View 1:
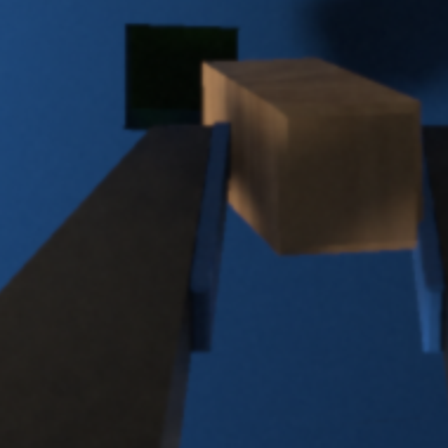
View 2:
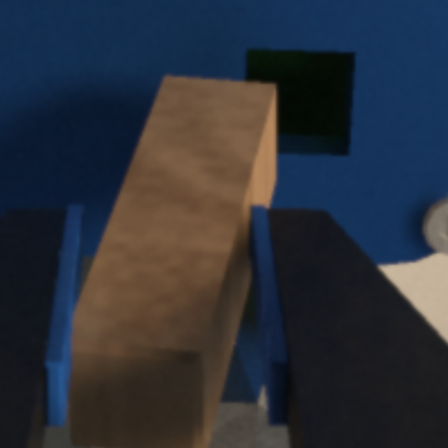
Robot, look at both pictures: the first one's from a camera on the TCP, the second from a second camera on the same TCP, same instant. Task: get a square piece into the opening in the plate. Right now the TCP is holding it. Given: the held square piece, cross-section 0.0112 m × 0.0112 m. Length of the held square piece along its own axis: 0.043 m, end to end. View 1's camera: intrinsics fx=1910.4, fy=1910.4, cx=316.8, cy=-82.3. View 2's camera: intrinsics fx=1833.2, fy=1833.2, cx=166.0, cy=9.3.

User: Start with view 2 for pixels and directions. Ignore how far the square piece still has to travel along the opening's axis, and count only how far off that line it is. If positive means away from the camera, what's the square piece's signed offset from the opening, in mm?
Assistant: -2.0 mm
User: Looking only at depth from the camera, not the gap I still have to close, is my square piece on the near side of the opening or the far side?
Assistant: It's on the near side.
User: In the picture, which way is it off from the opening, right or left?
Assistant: left
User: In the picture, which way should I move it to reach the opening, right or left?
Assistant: right
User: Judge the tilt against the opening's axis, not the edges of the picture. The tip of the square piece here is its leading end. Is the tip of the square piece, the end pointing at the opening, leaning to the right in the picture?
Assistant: Yes
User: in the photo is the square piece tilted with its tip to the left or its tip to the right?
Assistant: right
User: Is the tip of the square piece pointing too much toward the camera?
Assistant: Yes
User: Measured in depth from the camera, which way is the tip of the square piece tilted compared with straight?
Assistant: Toward the camera
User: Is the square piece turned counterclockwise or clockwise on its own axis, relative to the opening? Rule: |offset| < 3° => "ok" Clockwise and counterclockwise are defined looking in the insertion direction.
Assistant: ok
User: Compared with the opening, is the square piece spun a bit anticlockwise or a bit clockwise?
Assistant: anticlockwise
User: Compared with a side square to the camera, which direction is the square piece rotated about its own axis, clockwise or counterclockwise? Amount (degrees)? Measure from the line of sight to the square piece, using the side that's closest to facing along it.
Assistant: Counterclockwise, 15°
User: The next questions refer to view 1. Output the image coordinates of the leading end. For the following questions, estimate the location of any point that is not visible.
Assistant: (260, 116)
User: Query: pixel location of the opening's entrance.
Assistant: (181, 78)
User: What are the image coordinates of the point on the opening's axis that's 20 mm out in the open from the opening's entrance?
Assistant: (166, 150)
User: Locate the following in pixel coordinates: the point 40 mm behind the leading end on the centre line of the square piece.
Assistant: (343, 173)
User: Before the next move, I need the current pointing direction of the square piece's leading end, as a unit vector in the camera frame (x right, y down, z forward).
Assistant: [-0.19, -0.01, 0.98]
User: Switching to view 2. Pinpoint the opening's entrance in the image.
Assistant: (298, 102)
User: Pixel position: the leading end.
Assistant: (222, 124)
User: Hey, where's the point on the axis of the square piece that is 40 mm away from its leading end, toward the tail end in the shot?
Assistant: (142, 378)
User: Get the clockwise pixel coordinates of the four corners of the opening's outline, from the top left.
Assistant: (246, 48), (355, 52), (349, 156), (241, 152)
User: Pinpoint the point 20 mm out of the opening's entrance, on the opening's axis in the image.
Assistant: (312, 165)
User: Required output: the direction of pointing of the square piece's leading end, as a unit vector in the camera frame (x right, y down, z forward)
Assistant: [0.19, -0.47, 0.86]
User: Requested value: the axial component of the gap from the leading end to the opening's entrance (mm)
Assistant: 9.4 mm
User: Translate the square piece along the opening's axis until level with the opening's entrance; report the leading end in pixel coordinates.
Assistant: (219, 97)
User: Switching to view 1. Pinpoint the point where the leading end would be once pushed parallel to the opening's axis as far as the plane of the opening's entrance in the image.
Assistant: (262, 84)
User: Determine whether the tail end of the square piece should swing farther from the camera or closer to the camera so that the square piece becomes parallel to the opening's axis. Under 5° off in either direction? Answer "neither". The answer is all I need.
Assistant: Farther
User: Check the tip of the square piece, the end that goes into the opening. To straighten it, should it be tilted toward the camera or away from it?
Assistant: Toward the camera
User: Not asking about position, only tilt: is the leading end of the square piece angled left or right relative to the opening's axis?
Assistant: Left
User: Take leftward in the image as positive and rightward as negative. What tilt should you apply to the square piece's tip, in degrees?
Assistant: -9°
